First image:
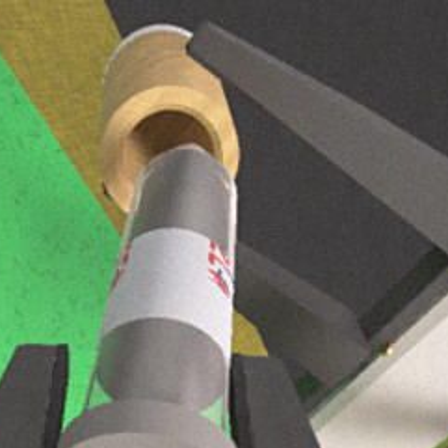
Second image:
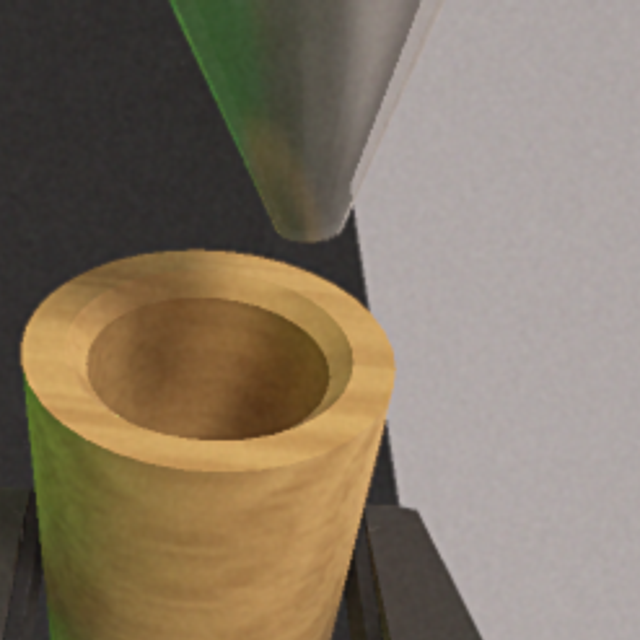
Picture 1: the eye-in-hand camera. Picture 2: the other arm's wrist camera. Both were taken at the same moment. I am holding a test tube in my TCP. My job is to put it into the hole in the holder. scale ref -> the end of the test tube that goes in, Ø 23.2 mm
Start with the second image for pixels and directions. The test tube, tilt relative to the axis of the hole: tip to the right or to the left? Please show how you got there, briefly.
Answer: Tip at [309, 227]
10 mm back along its center line: [309, 106]
If it were straight, that would be at [326, 109]
The difference has a component of 17.1 px to the left
At about 12.39 px/mm, that's 17.1 / 12.39 = 1.4 mm
Its tail end leans asin(1.4 / 10) = 8° that way, so its tip points to the right
Answer: Right
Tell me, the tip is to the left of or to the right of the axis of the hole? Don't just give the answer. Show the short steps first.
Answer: Tip at [309, 227], hole at [209, 347]
Gap along the axis ≈ 12.9 mm
Pushed straight in, it lands at [291, 352]
Its miss has a component of 81.5 px to the right
Scale that way ≈ 10.14 px/mm
Offset = 81.5 / 10.14 = 8.0 mm
Answer: Right
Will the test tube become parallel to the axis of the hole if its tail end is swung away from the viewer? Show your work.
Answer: Tip at [309, 227]
10 mm back along its center line: [309, 106]
If it were straight, that would be at [326, 109]
The difference has a component of 3.1 px away from the viewer
At about 5.19 px/mm, that's 3.1 / 5.19 = 0.6 mm
Its tail end leans asin(0.6 / 10) = 3° that way, so its tip points toward the viewer
Answer: No
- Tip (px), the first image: [190, 155]
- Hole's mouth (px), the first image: [168, 160]
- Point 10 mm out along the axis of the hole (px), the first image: [170, 177]
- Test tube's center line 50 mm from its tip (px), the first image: [174, 276]
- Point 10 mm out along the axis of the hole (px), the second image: [216, 253]
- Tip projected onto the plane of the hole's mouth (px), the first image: [187, 134]
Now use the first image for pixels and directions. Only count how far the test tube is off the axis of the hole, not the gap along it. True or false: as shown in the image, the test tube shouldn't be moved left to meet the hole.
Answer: False
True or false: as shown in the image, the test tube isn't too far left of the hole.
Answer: True
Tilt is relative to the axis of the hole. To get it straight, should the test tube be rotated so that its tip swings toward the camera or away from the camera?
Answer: Away from the camera
